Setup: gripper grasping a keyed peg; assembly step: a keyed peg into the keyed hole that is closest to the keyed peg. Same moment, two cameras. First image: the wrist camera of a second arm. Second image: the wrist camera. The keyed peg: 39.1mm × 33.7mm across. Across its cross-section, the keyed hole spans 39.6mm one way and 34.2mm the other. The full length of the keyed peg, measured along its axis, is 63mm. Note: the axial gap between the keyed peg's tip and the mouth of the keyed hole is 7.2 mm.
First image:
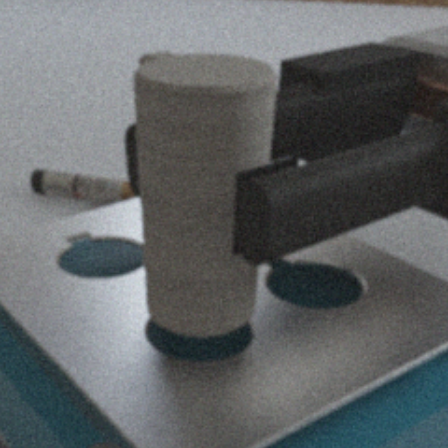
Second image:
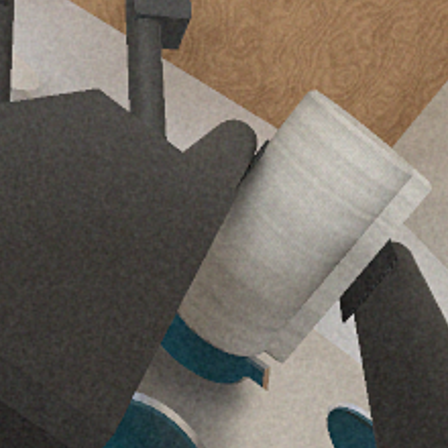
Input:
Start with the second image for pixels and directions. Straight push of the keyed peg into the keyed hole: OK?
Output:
Yes. It's lined up and straight, so push it straight in.
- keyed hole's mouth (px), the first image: [200, 328]
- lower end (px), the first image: [200, 308]
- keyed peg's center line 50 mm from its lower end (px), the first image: [203, 129]
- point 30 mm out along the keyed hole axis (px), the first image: [201, 236]
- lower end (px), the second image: [216, 309]
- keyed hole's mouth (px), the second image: [200, 329]
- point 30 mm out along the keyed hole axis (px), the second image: [267, 246]
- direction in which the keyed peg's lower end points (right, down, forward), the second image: [-0.62, 0.77, 0.14]
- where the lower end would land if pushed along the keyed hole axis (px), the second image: [200, 329]
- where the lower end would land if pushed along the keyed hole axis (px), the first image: [200, 328]

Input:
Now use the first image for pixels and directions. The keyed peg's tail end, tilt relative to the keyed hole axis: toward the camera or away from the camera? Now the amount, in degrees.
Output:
0.0°
